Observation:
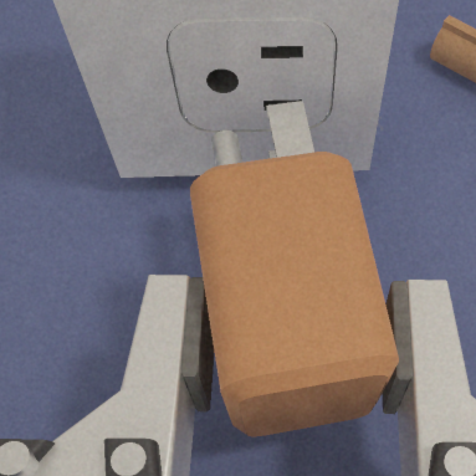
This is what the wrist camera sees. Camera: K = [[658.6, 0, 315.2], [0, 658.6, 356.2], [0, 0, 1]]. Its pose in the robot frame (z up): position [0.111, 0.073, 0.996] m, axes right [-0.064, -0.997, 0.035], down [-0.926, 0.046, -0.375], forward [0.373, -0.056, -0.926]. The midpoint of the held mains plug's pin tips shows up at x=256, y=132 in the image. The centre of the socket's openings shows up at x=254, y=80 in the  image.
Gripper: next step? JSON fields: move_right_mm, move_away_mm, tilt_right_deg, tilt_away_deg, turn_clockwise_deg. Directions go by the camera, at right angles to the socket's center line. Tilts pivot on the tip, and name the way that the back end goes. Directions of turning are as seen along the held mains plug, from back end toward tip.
{"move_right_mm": 0.0, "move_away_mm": -1.8, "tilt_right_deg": -8, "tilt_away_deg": -4, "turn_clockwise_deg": 0}
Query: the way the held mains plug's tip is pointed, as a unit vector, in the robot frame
[0.99, 0.13, 0.06]
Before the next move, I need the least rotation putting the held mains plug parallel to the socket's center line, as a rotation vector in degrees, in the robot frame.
[0, 4, -8]
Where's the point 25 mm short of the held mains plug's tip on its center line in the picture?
x=281, y=255
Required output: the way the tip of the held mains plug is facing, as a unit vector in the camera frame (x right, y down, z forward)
[-0.19, -0.93, 0.30]
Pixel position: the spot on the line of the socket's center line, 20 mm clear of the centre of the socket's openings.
x=258, y=169
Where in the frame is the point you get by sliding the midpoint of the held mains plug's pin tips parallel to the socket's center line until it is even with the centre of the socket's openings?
x=255, y=88
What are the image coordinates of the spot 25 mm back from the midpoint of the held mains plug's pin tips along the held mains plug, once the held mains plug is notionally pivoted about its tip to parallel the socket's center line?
x=261, y=252
